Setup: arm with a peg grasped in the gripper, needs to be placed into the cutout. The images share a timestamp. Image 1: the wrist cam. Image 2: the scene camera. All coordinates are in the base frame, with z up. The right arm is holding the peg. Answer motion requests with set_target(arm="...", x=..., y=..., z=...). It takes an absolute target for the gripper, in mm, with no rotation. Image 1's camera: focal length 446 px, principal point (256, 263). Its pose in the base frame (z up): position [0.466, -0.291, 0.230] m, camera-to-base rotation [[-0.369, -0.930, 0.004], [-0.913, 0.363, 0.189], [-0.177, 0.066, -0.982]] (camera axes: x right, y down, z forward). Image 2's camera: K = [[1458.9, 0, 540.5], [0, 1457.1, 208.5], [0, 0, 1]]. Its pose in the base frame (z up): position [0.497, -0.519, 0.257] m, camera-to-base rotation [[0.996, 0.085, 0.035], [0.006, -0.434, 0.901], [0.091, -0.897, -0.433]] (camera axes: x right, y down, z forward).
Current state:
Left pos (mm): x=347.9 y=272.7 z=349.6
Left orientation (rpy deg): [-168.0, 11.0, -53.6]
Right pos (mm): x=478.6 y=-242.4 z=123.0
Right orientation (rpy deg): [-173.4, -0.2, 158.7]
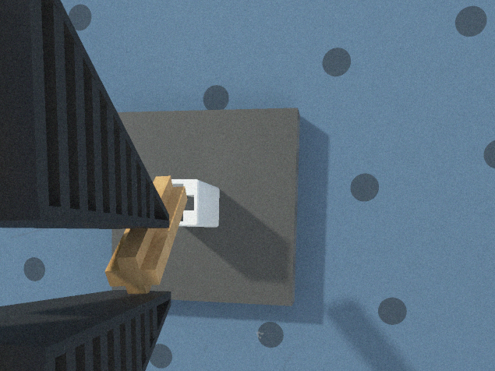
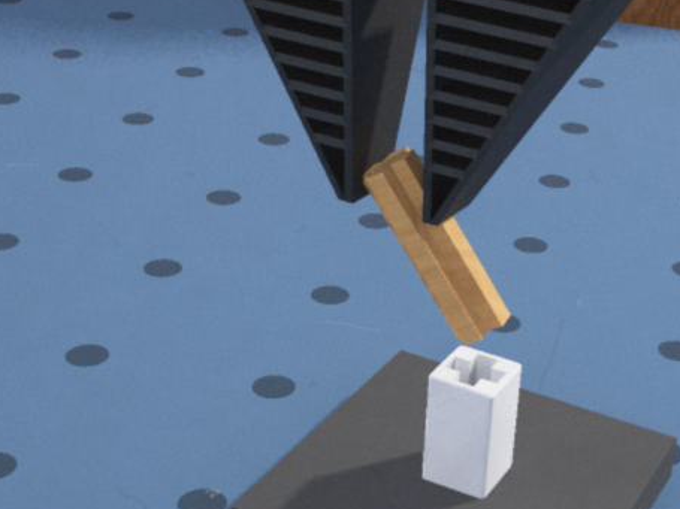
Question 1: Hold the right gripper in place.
set_target(arm="right", x=478.6, y=-242.4, z=123.0)
